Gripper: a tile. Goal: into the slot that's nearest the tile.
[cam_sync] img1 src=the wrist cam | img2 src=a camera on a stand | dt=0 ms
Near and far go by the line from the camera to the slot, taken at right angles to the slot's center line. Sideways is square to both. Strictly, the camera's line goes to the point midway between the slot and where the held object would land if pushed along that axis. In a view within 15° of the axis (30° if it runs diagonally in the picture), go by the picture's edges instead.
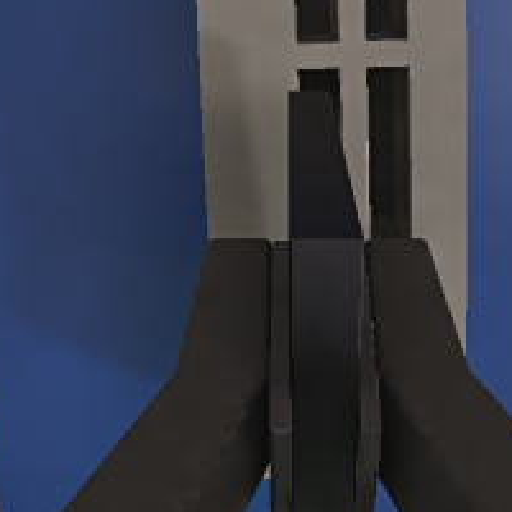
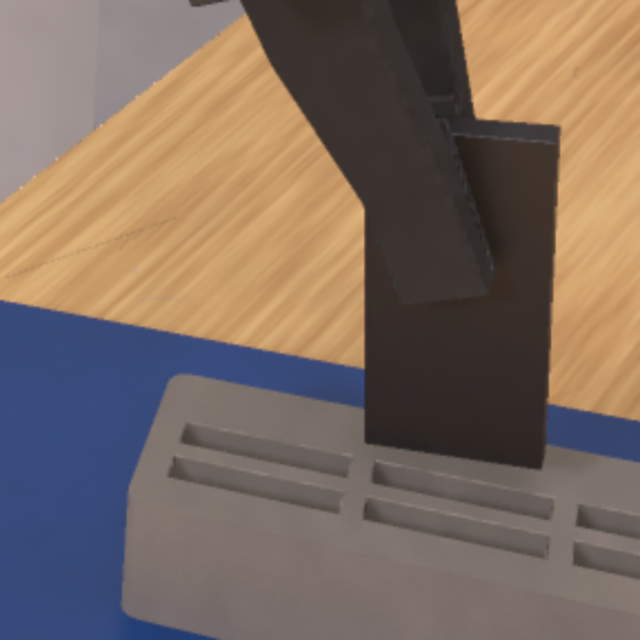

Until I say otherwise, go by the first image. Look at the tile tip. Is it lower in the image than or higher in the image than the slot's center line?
Lower

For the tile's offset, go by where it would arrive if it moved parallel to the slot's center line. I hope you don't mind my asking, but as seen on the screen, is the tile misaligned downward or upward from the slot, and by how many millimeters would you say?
Downward, 2.5 mm

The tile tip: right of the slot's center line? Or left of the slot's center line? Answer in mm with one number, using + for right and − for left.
-2.4

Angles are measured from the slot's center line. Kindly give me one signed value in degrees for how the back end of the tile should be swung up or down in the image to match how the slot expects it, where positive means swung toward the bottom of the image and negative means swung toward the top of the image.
-5°

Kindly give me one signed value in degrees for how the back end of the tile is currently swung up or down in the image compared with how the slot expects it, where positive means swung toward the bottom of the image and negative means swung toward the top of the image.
+5°
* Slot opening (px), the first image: (321, 163)
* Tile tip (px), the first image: (308, 187)
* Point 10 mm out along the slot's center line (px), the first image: (323, 174)
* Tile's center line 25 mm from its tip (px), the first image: (312, 239)
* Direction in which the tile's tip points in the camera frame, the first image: [0.00, -0.35, 0.94]
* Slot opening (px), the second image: (461, 489)
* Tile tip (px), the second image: (453, 447)
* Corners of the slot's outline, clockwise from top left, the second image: (376, 460), (553, 497), (550, 519), (371, 482)
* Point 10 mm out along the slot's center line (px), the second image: (467, 447)
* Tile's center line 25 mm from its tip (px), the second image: (456, 337)
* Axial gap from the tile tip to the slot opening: 7.6 mm
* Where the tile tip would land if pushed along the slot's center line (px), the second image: (449, 479)
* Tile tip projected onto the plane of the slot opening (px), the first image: (307, 178)
